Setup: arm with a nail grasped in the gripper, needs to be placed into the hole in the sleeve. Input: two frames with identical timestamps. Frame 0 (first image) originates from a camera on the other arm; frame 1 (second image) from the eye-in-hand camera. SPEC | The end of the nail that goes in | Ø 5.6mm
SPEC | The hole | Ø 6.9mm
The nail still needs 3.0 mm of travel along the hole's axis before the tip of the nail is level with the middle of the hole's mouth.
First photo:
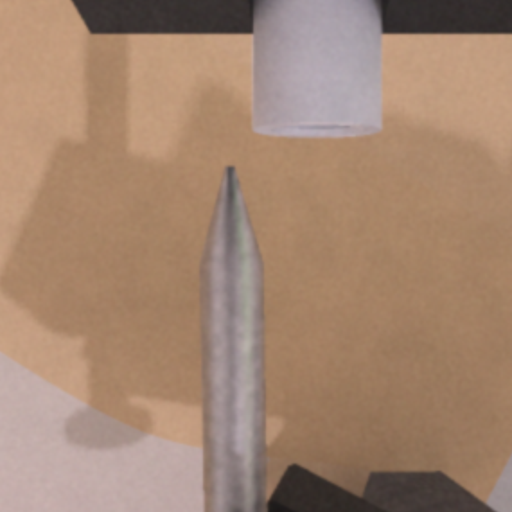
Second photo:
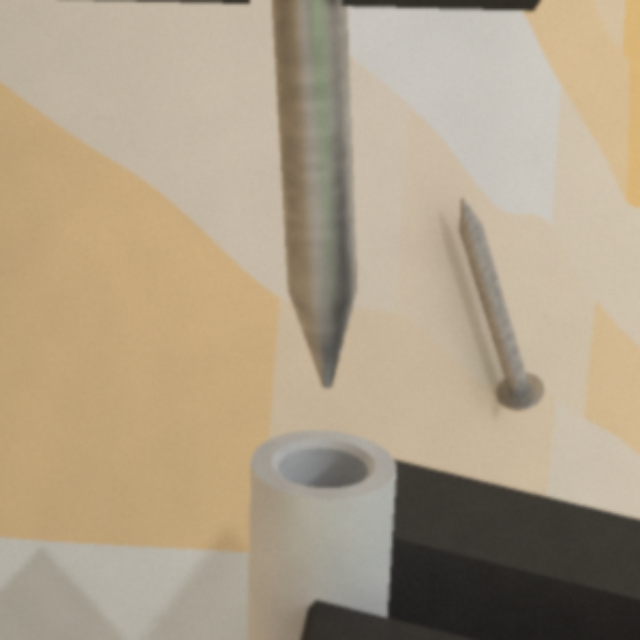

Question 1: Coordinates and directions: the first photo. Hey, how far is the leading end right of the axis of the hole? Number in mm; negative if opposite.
-8
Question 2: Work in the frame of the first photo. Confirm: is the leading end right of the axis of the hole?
No
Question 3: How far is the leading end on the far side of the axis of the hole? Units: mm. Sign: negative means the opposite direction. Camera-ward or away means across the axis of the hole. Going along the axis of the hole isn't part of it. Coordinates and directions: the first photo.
1
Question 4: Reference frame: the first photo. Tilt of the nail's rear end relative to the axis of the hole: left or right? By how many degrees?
Right, 1 degree
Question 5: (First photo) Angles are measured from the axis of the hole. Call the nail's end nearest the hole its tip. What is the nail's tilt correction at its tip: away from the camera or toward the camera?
The tip needs 5° away from the camera.
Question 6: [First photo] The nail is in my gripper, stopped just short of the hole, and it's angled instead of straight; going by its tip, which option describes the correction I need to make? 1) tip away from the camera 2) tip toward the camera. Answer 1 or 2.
1
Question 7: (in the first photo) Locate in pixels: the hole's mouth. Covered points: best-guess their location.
(317,130)
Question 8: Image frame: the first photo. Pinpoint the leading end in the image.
(229,165)
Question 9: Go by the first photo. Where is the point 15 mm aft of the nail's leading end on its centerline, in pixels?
(232,337)
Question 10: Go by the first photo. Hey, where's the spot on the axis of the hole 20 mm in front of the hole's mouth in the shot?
(317,363)
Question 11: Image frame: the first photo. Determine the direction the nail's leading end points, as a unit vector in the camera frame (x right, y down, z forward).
[-0.01, -1.00, -0.08]
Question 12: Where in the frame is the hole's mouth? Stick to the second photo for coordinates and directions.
(323,462)
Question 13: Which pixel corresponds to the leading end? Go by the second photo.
(327,386)
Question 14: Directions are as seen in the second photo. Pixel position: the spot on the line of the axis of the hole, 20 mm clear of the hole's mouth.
(333,207)
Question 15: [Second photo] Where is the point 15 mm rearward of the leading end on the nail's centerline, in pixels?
(319,209)
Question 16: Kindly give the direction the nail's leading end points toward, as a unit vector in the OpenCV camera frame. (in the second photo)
[0.06, 0.96, 0.27]
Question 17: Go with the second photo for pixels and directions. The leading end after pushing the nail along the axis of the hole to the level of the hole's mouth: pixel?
(325,419)
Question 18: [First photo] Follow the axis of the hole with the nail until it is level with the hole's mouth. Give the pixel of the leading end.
(229,131)
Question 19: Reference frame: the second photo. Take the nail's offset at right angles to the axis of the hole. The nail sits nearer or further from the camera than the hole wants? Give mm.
Further, 8 mm.
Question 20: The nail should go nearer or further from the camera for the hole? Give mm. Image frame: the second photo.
Nearer, 8 mm.
